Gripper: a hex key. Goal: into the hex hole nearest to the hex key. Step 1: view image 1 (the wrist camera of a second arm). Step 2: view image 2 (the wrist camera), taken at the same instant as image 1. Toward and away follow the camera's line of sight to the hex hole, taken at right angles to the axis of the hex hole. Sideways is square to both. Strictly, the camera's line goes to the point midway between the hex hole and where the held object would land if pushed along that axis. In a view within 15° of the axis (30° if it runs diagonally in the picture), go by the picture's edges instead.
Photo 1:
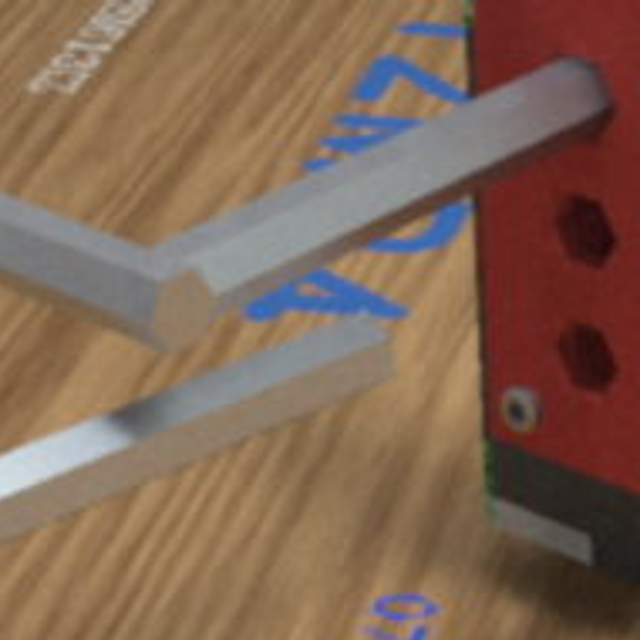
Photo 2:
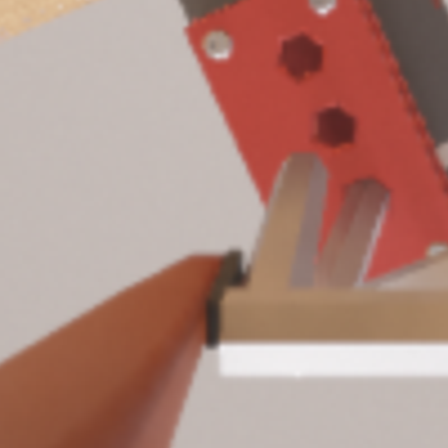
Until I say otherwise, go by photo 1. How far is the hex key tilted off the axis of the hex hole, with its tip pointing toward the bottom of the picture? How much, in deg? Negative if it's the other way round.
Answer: 4
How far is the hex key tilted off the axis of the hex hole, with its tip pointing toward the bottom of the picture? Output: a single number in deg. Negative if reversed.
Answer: 4
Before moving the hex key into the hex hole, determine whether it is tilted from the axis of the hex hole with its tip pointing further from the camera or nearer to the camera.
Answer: nearer
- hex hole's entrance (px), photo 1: (579,233)
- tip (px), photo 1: (373,346)
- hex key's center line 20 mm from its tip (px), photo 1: (218,410)
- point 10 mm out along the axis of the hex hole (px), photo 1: (520,263)
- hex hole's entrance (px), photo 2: (333,129)
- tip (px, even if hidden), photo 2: (303,173)
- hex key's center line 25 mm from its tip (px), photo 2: (294,212)
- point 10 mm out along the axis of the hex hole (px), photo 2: (326,142)
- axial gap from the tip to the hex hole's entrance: 3.34 cm
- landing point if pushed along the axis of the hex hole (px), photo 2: (332,125)
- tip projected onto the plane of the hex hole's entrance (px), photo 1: (579,239)
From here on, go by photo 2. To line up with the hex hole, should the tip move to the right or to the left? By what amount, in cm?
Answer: right, 0.06 cm
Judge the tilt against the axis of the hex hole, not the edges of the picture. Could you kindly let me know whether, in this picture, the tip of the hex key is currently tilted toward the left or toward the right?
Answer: The tip is tilted toward the left.
